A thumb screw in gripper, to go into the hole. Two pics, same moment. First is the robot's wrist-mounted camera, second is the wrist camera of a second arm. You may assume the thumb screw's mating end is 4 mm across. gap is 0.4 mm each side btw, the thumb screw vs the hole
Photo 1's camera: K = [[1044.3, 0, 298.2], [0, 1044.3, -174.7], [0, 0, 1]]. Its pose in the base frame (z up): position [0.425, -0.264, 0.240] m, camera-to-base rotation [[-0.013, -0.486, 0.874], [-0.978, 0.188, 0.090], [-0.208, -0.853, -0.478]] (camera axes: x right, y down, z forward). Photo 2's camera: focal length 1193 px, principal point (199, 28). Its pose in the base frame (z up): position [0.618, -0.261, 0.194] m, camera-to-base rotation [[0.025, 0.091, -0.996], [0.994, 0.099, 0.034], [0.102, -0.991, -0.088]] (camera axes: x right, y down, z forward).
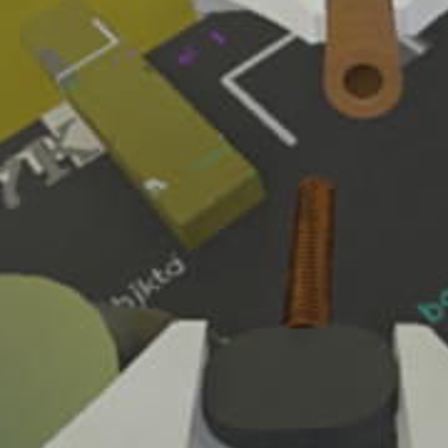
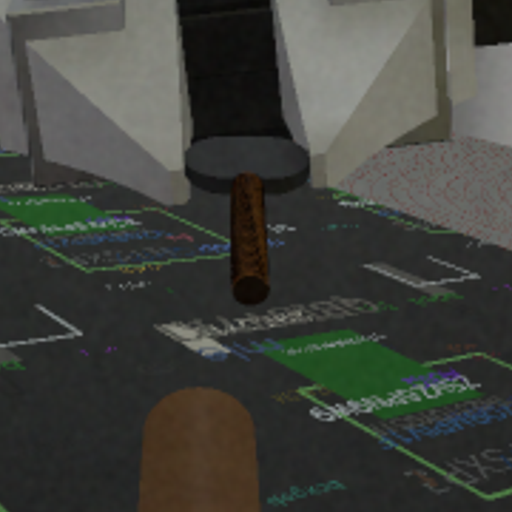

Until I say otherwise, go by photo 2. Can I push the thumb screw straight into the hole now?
Not yet. Tilt the thumb screw's rear end 2.9° farther from the camera, pivoting on its tip. Shift the thumb screw 5.2 mm left. Then slide it straight in.

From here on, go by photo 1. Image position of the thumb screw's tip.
(316, 192)

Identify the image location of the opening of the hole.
(363, 83)

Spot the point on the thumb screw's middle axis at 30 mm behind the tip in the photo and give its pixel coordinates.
(296, 423)

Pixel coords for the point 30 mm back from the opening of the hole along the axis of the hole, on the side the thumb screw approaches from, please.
(370, 245)

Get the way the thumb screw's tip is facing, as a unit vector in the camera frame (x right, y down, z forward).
[0.06, -0.22, 0.97]

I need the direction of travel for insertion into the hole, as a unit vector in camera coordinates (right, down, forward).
[0.04, -0.27, 0.96]

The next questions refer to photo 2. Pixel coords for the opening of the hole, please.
(199, 434)

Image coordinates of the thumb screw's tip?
(250, 290)

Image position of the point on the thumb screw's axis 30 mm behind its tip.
(246, 151)

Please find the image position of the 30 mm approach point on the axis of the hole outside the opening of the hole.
(199, 254)

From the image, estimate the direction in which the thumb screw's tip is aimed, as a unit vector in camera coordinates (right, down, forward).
[-0.02, 0.37, -0.93]

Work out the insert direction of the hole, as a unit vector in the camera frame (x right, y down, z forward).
[0.00, 0.33, -0.95]

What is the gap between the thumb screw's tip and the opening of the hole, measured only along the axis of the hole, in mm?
22.0 mm

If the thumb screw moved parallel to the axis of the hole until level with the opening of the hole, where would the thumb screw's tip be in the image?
(261, 430)

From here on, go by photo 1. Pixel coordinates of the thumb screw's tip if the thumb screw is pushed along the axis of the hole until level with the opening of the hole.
(320, 83)
